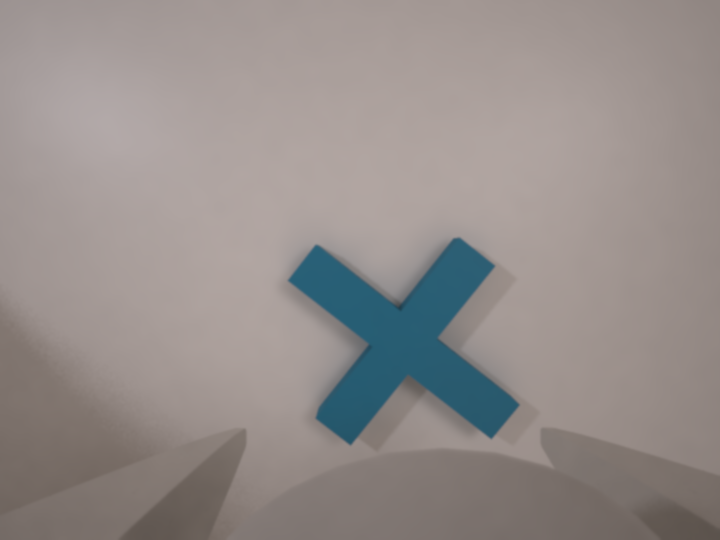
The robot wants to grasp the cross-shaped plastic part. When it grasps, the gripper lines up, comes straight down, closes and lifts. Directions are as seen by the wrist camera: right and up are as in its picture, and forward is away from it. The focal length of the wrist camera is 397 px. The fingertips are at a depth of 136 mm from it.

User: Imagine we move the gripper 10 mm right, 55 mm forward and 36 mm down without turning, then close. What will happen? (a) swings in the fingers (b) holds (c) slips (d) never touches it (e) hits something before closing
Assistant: d

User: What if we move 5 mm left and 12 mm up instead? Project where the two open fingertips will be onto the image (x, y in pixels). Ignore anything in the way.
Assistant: (231, 402) and (525, 401)
